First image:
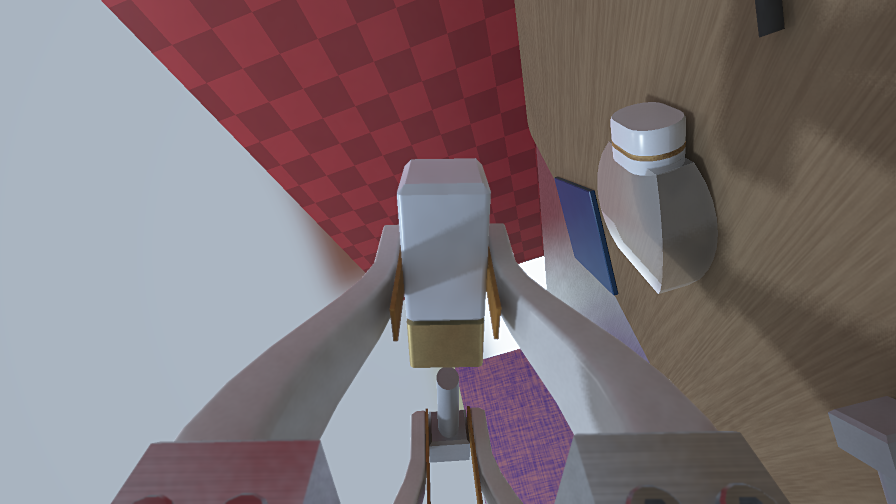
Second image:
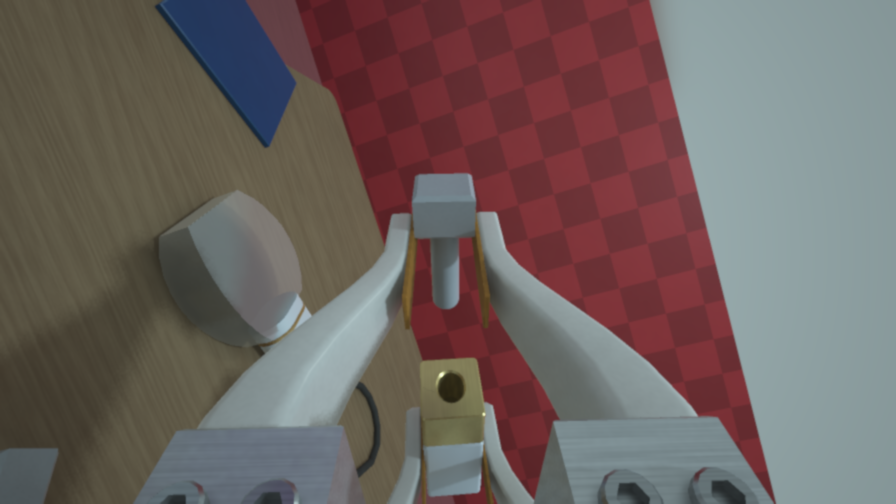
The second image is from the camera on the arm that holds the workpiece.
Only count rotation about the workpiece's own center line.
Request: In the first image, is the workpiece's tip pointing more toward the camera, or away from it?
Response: toward
